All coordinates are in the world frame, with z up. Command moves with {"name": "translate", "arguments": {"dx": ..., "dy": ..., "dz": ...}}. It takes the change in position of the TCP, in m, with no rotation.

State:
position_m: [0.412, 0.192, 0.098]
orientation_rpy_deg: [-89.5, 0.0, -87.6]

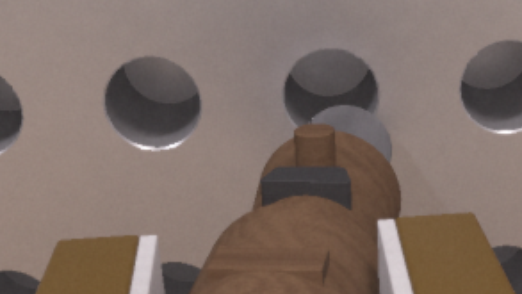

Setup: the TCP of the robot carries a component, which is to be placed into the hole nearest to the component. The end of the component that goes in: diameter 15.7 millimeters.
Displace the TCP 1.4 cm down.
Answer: {"name": "translate", "arguments": {"dx": 0.000, "dy": 0.000, "dz": -0.014}}

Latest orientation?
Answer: [-89.5, 0.0, -87.6]
